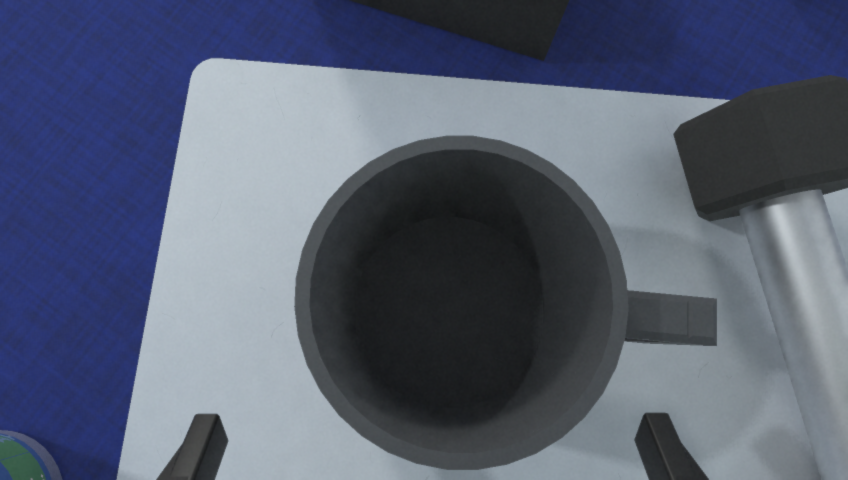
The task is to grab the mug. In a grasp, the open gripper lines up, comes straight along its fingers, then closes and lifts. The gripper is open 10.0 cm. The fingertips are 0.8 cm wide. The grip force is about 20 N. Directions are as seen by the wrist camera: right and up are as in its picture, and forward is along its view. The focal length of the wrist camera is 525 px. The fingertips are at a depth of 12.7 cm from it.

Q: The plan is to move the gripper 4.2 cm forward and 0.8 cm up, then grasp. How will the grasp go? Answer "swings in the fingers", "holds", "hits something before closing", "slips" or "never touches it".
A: holds

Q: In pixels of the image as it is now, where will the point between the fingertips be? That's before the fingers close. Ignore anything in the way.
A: (428, 354)

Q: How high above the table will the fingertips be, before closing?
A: 2.6 cm

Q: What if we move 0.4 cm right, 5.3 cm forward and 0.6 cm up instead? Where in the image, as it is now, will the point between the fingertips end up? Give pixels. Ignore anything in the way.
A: (441, 353)

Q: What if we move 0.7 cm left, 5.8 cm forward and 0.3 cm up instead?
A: (407, 358)

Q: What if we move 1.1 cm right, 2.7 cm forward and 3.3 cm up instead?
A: (466, 281)

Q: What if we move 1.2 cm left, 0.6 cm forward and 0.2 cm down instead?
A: (384, 427)

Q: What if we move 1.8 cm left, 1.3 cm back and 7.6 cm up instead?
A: (350, 98)
